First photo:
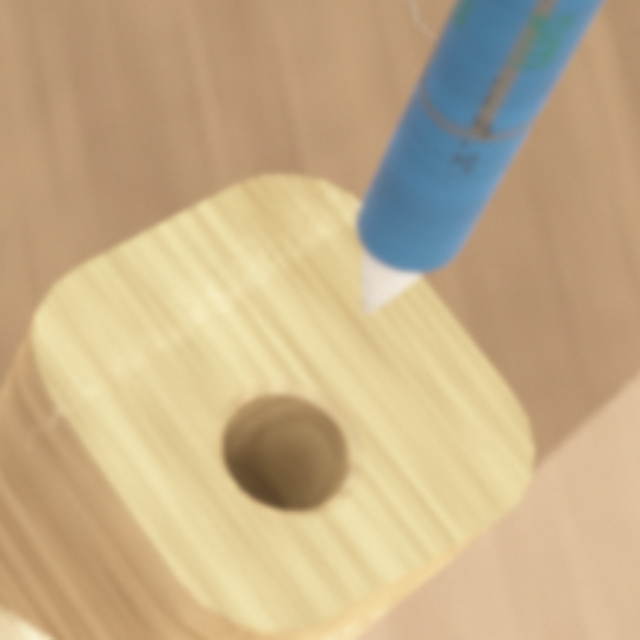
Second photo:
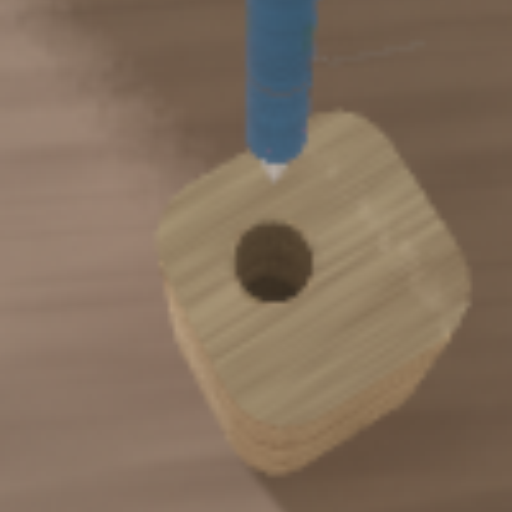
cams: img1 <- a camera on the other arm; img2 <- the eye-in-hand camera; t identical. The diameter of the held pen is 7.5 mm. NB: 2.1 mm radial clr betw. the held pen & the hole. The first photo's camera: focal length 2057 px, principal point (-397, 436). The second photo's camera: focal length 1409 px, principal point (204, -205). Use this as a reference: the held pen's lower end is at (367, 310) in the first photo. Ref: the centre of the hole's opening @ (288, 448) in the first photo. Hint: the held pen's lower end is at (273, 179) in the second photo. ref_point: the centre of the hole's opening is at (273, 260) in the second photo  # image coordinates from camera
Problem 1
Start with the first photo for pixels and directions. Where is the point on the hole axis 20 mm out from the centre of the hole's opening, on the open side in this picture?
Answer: (365, 358)

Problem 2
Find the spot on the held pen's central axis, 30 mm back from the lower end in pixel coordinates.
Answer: (472, 106)

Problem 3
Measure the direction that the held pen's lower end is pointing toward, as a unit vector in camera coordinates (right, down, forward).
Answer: [0.12, 0.38, 0.92]

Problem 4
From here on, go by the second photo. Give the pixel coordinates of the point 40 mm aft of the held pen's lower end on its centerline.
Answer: (281, 30)

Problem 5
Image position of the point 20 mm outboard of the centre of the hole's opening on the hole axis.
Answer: (276, 225)

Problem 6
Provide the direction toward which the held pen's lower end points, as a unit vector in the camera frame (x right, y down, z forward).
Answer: [0.02, 0.62, 0.79]

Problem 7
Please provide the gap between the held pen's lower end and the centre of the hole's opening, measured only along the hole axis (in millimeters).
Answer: 29.9 mm

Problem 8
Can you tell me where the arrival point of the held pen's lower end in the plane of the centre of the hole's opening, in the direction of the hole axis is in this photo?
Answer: (270, 236)

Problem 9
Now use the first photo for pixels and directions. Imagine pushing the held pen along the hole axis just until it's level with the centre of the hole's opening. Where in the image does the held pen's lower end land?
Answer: (251, 452)

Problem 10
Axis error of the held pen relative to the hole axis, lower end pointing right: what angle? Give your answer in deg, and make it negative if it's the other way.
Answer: +7

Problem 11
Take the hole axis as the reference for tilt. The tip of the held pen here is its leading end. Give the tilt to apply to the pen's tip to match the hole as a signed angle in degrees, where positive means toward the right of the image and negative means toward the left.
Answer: -7°

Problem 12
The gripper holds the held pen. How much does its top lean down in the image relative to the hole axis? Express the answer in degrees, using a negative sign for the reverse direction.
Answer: 0
